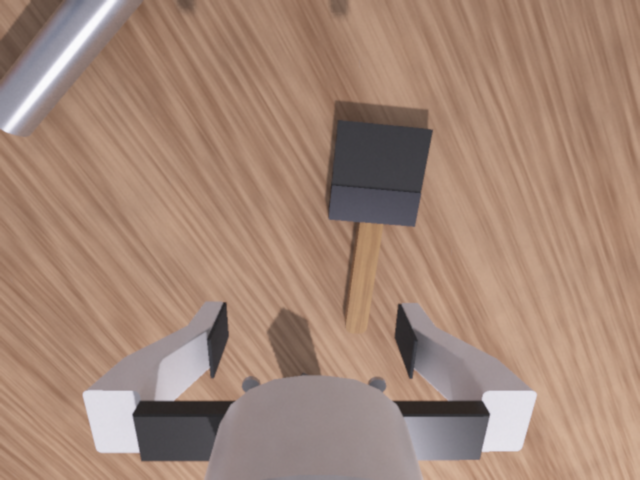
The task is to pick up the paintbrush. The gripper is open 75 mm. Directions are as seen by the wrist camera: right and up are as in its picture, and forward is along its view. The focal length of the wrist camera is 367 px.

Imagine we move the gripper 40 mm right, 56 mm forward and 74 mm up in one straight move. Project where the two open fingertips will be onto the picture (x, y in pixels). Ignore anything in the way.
(318, 174) and (443, 177)

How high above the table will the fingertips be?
57 mm

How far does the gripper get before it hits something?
All the way
